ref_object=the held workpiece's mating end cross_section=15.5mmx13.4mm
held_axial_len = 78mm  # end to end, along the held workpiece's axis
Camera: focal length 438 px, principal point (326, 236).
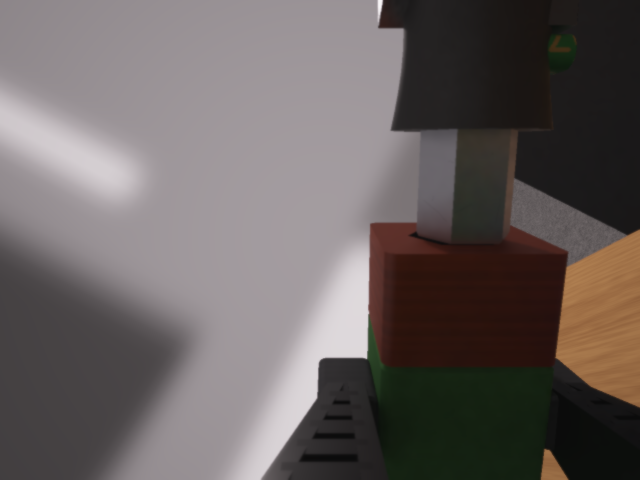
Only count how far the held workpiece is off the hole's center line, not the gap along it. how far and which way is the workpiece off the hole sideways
1.3 mm right
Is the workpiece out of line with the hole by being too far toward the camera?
Yes
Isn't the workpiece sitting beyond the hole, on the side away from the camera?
No
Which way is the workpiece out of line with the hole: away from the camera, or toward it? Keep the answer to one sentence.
It is out of line toward the camera.
